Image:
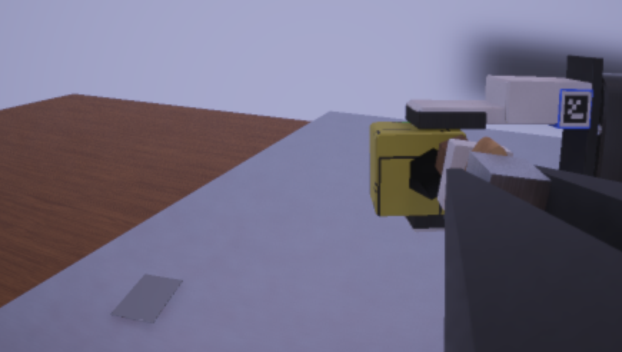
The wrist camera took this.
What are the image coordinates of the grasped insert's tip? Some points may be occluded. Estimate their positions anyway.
(456, 156)
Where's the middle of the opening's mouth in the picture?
(432, 174)
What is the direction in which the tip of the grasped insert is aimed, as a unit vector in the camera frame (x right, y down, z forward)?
[0.03, -0.19, 0.98]
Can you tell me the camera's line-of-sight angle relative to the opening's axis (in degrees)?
19.5
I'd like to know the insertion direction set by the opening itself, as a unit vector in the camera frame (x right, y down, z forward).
[0.00, -0.17, 0.99]
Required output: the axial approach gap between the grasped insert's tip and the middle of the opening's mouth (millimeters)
0.8
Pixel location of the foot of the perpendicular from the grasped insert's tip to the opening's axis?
(433, 174)
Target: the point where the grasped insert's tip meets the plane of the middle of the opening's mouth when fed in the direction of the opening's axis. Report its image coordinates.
(455, 155)
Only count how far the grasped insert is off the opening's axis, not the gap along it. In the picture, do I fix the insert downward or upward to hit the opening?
Fix it downward in the picture.
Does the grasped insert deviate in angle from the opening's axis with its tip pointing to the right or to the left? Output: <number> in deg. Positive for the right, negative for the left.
1.7
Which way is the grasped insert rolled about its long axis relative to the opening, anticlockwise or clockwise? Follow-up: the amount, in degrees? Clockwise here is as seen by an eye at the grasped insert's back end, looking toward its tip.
8.6° clockwise
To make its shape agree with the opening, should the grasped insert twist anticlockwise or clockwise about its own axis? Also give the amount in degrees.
8.6° anticlockwise
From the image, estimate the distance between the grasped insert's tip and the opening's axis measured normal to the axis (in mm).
11.6
